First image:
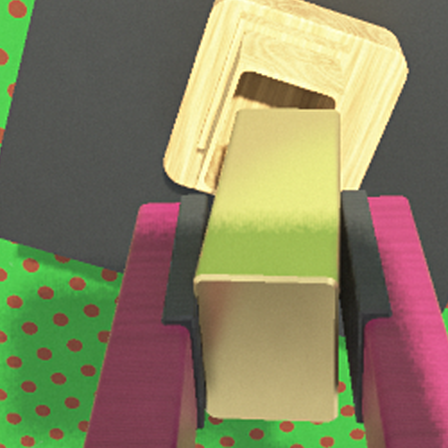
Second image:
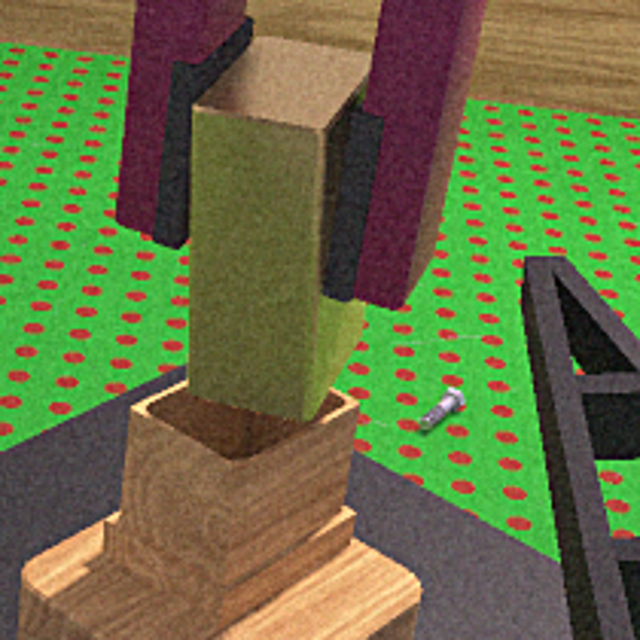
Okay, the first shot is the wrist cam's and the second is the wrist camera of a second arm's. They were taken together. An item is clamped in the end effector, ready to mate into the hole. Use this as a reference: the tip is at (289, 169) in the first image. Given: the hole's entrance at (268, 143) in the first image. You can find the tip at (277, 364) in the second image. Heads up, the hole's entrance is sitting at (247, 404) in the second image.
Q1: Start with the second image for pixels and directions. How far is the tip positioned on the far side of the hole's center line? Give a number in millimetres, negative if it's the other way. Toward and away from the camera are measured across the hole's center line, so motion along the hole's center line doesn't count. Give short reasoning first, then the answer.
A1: The second image: tip at (277, 364), hole at (247, 404)
The first image: tip at (289, 169), hole at (268, 143)
Let g be the gap along the axis, d the offset away from the second image's camera, and s the offset to the right in the second image
s ≈ 4.6 mm
In the second image it looks 8.3 mm out along the axis: 0.85 g + 0.52 d = 8.3
In the first image it looks 5.8 mm out along the axis: 0.44 g - 0.84 d - 0.32 s = 5.8
Solving: g = 11.4 mm, d = -2.7 mm
Answer: -2.7
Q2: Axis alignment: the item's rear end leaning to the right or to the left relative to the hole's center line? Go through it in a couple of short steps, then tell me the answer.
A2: Tip at (277, 364)
50 mm back along its center line: (288, 122)
If it were straight, that would be at (312, 117)
The difference has a component of 23.1 px to the left
At about 5.78 px/mm, that's 23.1 / 5.78 = 4.0 mm
Its rear end leans asin(4.0 / 50) = 5° that way, so its tip points to the right
Answer: left
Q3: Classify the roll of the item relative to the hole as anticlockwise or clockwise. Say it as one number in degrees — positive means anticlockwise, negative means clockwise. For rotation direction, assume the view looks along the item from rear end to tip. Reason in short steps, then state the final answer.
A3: Across its tip, its midline runs from (221, 350) to (334, 377)
Matched to the hole, that would run from (232, 341) to (324, 387)
So it's rolled about 20° anticlockwise
Answer: 20
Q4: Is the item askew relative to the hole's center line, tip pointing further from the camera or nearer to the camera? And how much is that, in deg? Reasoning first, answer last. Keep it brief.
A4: If it were straight, the item would be seen about 60° from end-on
It's seen about 56° from end-on
Its rear end leans 60 - 56 = 4° nearer to the camera, so its tip points further from the camera
Answer: further, 4 degrees
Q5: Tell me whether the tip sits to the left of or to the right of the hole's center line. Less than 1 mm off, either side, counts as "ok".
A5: right
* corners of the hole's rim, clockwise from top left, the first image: (242, 67), (338, 98), (292, 213), (201, 185)
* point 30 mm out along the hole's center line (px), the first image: (264, 205)
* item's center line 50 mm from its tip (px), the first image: (272, 320)
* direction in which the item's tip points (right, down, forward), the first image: [0.07, -0.45, 0.89]
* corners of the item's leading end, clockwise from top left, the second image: (250, 309), (360, 334), (306, 424), (189, 395)
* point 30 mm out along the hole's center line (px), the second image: (265, 266)
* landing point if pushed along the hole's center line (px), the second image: (270, 415)
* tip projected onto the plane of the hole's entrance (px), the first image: (289, 147)
